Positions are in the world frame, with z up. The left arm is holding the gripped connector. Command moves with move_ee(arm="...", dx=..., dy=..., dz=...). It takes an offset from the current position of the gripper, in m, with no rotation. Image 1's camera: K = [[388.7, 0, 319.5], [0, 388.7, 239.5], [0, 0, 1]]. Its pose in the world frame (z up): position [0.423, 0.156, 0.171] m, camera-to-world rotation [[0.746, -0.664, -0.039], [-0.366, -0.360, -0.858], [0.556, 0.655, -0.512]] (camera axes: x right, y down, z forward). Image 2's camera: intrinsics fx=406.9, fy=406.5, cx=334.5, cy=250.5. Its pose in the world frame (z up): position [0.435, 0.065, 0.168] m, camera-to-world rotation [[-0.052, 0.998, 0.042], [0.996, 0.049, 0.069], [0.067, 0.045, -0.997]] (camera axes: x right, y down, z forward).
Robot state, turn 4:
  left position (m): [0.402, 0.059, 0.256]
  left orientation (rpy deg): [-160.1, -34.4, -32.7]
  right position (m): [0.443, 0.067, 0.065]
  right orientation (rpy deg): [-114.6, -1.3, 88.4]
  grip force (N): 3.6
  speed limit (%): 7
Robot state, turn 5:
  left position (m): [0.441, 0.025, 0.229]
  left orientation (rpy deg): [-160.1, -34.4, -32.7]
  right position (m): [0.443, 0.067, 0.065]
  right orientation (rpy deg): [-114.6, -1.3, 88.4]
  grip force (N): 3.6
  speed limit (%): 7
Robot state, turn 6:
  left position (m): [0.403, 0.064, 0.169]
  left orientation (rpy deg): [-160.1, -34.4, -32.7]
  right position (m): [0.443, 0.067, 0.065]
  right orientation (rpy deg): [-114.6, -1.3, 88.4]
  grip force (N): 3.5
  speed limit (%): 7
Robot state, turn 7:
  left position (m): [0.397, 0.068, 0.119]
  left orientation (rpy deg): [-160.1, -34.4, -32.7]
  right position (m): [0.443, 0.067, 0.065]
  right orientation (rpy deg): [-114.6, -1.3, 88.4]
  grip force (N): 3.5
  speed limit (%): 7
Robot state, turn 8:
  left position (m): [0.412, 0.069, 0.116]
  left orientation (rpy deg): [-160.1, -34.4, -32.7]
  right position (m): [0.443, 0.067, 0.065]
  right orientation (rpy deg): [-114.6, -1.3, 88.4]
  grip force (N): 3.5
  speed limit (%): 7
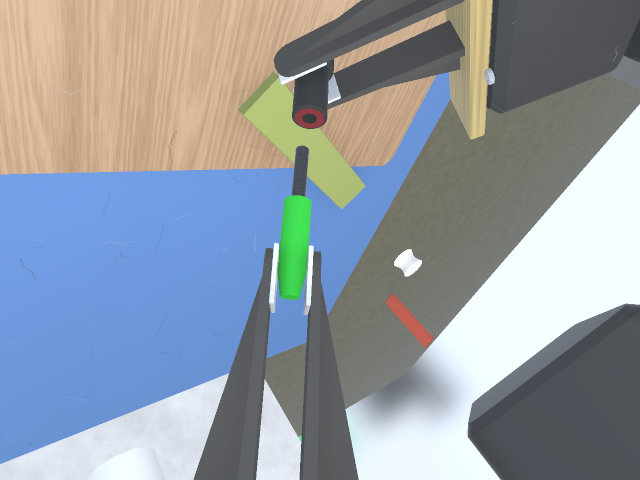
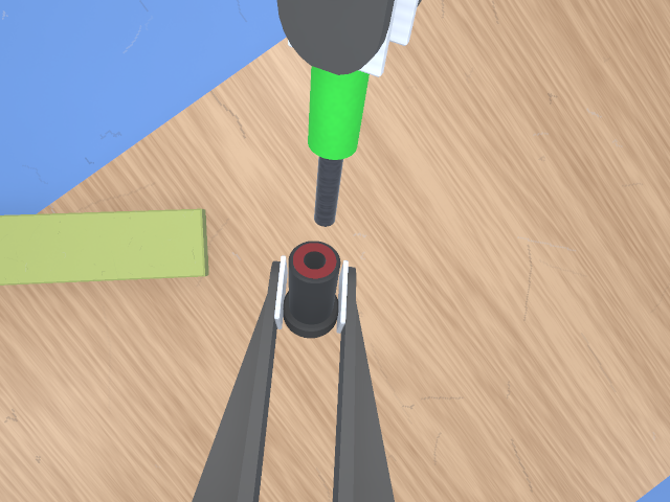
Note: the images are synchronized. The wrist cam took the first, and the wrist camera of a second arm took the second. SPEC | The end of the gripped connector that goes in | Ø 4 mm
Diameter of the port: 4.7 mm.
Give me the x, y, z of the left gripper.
[0.412, 0.069, 0.116]
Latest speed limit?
7%
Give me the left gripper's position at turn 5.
[0.441, 0.025, 0.229]
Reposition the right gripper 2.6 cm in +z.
move_ee(arm="right", dx=0.000, dy=0.000, dz=0.026)
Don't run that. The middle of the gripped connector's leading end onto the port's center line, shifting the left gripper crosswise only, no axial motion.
move_ee(arm="left", dx=0.001, dy=-0.001, dz=0.001)
